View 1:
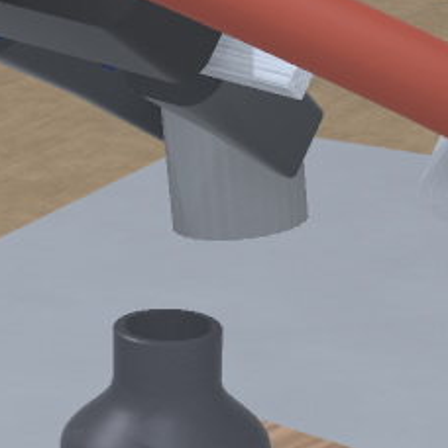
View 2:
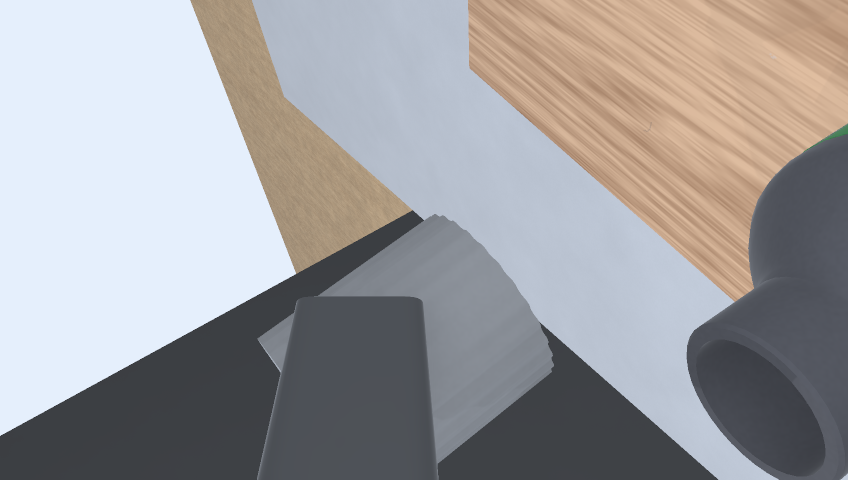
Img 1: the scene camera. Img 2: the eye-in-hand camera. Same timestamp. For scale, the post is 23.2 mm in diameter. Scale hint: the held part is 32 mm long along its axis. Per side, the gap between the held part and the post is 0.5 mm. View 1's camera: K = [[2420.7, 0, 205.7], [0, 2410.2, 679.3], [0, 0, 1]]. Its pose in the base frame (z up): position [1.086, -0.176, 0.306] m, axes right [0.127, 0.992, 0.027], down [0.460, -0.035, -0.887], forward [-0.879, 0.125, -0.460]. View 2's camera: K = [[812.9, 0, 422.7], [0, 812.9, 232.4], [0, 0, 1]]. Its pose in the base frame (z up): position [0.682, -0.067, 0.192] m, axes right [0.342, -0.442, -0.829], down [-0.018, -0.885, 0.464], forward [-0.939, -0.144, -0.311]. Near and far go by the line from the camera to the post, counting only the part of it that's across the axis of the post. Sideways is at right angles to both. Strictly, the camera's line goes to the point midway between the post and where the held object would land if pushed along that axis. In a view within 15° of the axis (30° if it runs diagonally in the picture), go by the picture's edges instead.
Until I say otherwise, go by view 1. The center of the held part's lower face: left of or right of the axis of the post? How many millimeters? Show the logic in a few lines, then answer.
Leading end at (240, 222), post at (168, 325)
Gap along the axis ≈ 11.6 mm
Pushed straight on, it lands at (238, 272)
Its miss has a component of 69.0 px right
Scale that way ≈ 4.6 px/mm
Offset = 69.0 / 4.6 = 15.0 mm
Answer: Right, 15.0 mm

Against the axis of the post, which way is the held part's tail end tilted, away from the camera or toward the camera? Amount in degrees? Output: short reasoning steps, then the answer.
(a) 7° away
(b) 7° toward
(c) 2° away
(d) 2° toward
If it were straight, the held part would be seen about 73° from end-on
It's seen about 75° from end-on
Its tail end leans 75 - 73 = 2° away from the camera, so its leading end points toward the camera
Answer: c

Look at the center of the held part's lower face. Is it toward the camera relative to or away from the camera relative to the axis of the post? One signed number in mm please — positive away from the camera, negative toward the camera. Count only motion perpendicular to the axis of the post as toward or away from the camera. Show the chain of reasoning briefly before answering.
View 1: leading end at (240, 222), post at (168, 325)
View 2: leading end at (487, 295), post at (756, 407)
Let g be the gap along the axis, d the offset away from view 1's camera, and s the offset to the right in view 1
s ≈ 15.0 mm
In view 1 it looks 23.2 mm out along the axis: 0.95 g + 0.33 d - 0.01 s = 23.2
In view 2 it looks -35.8 mm across the axis (down is positive): -0.65 d - 0.76 s = -35.8
Solving: g = 11.5 mm, d = 37.5 mm
Answer: 37.5
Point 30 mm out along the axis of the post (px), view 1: (171, 186)
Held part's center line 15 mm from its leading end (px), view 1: (234, 155)
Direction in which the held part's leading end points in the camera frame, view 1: [0.09, 0.90, 0.42]
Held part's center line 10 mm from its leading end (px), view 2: (436, 333)
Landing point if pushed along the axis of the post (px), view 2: (546, 259)
